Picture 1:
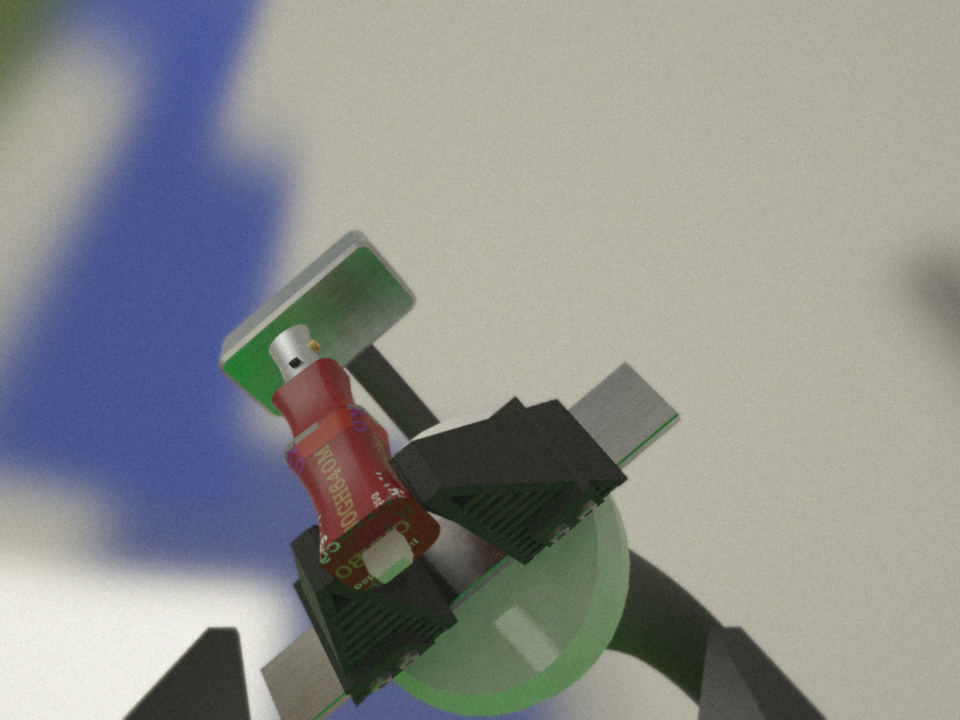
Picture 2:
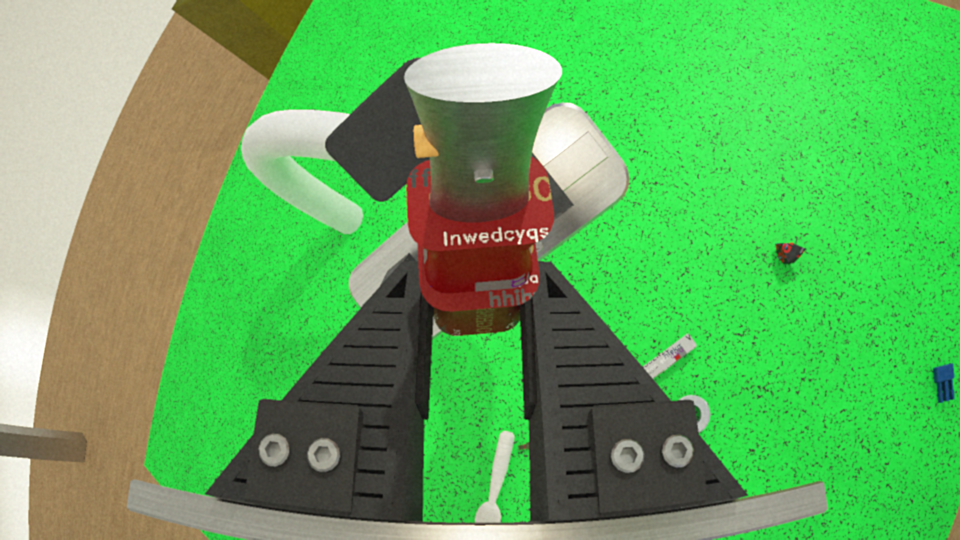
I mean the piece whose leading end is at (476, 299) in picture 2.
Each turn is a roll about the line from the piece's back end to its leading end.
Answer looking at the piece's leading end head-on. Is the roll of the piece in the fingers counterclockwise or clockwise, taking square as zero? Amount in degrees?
clockwise, 5°
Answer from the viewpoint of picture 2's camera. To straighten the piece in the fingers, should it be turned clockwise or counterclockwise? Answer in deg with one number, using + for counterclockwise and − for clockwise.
-5
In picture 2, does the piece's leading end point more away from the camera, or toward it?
away
